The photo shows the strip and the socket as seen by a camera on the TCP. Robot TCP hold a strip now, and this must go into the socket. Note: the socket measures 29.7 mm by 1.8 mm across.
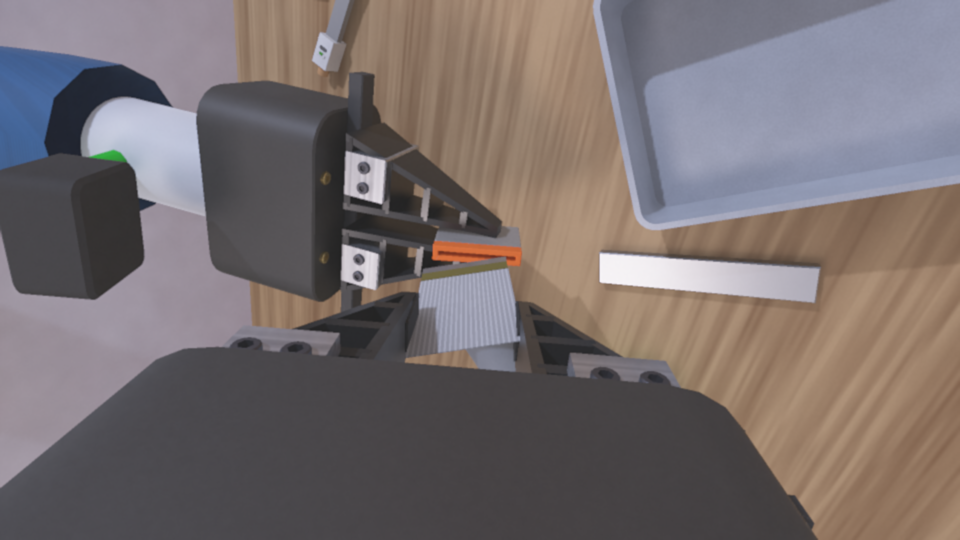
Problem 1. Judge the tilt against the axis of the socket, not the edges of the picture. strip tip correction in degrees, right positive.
3.0
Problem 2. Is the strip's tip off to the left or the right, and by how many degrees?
The left, 3.0°
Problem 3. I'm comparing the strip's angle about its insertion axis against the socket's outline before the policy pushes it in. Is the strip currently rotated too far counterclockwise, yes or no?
Yes.
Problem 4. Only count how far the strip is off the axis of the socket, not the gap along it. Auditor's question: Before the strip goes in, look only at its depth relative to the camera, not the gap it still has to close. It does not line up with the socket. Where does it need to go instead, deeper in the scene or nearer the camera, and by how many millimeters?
Deeper in the scene, 5.5 mm
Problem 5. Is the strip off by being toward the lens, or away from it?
Toward the lens, 5.5 mm.
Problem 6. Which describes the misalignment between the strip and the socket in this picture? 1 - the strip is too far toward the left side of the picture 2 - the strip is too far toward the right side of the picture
1
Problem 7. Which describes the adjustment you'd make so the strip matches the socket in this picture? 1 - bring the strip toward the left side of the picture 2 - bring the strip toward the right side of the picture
2
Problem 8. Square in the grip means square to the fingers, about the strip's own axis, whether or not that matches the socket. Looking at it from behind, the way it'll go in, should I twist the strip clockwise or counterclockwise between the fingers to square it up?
clockwise
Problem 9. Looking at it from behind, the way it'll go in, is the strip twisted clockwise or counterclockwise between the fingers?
counterclockwise
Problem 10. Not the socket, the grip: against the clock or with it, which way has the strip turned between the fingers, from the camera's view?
against
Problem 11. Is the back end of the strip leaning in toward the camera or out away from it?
toward
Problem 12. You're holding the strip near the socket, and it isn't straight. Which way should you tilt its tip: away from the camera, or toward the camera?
toward
